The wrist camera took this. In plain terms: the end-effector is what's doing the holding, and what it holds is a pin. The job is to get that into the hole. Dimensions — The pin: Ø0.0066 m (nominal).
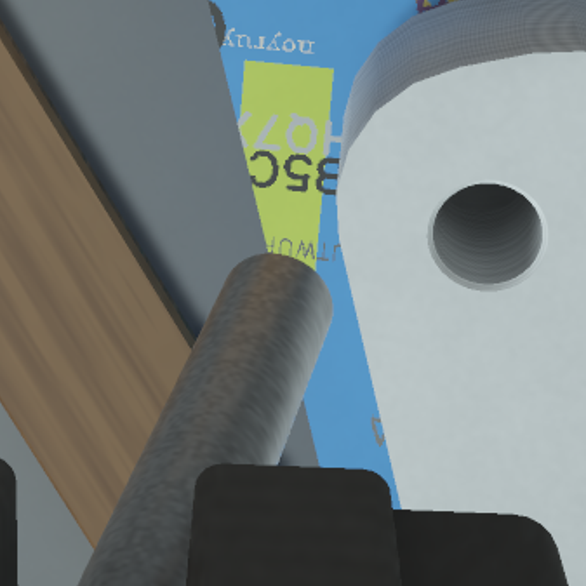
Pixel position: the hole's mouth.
(487, 236)
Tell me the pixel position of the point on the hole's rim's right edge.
(543, 238)
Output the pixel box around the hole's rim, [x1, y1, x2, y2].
[432, 185, 543, 286]
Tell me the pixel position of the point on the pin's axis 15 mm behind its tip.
(217, 442)
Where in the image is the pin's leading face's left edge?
(222, 296)
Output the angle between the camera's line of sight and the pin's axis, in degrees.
32
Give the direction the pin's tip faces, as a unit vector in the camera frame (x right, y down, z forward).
[0.31, -0.37, 0.88]
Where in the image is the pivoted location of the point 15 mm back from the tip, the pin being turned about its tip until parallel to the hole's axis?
(259, 417)
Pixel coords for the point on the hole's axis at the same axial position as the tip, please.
(502, 380)
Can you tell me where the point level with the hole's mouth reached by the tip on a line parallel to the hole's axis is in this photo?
(297, 171)
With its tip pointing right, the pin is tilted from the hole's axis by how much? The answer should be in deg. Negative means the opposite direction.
8
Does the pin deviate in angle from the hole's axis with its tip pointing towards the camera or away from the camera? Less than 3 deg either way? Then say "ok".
Towards
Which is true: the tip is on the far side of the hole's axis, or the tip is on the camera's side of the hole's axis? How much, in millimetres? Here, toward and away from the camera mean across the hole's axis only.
4.2 mm to the camera's side
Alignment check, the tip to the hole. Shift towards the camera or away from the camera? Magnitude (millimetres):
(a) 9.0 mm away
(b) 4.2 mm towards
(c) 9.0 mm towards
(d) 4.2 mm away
d
